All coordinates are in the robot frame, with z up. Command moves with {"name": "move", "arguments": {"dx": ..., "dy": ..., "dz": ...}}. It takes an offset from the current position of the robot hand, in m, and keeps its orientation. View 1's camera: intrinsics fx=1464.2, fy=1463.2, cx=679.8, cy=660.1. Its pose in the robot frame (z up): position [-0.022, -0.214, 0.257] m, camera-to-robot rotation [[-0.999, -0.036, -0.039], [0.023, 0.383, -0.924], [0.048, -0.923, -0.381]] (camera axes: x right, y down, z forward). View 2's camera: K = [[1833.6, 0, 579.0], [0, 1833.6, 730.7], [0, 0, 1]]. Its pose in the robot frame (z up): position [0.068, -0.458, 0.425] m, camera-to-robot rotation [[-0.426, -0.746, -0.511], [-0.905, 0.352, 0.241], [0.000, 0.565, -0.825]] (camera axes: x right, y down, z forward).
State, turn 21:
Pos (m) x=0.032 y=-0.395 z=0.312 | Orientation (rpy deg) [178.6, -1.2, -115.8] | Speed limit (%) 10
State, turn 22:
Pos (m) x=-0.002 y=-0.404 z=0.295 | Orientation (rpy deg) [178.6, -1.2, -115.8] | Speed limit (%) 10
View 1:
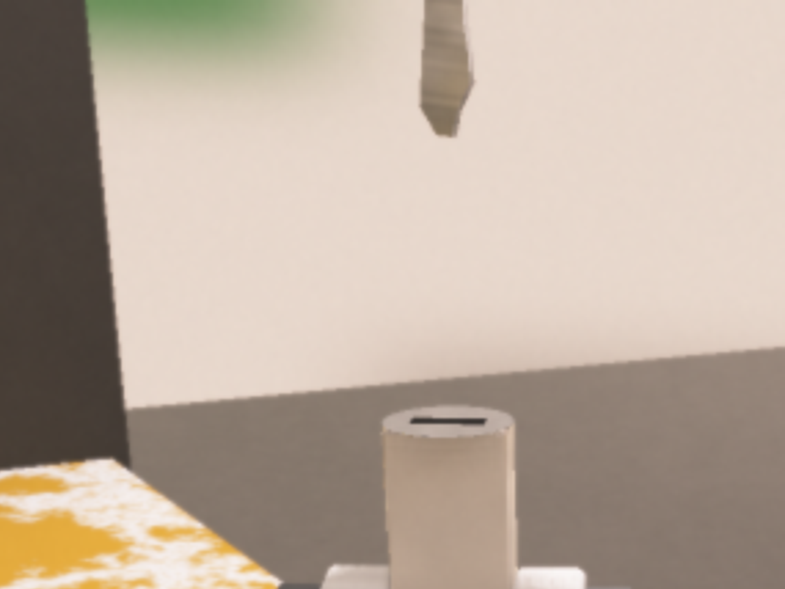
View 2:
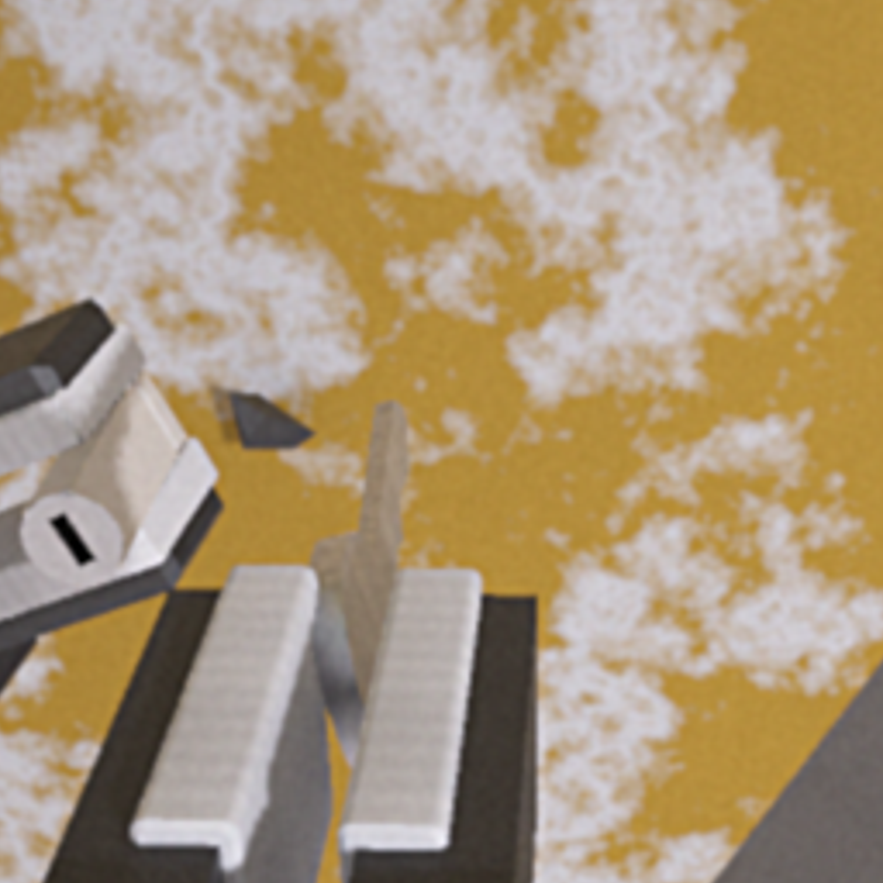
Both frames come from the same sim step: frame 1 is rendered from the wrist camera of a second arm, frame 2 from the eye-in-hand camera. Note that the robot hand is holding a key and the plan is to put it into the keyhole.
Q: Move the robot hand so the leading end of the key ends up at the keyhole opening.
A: {"name": "move", "arguments": {"dx": -0.006, "dy": 0.051, "dz": -0.023}}
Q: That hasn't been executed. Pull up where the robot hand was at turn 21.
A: x=0.032 y=-0.395 z=0.312
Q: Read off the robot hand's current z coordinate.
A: 0.295 m
